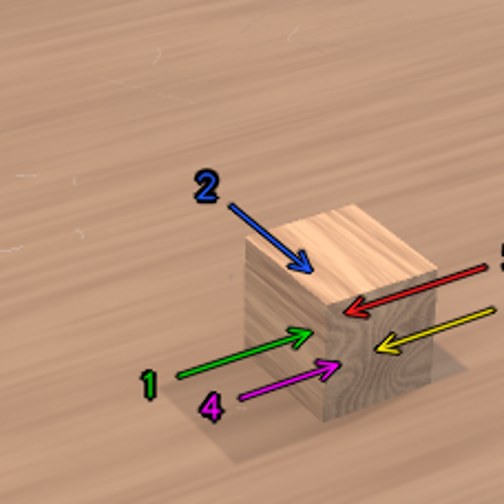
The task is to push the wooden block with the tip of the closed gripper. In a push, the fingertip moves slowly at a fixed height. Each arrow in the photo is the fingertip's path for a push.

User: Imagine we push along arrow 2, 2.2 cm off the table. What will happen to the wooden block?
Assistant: It slides along with almost no turn.

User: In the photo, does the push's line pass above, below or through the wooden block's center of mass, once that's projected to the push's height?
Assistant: Through it

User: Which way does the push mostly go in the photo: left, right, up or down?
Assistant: right

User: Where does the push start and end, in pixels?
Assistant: From (231, 206) to (309, 270)
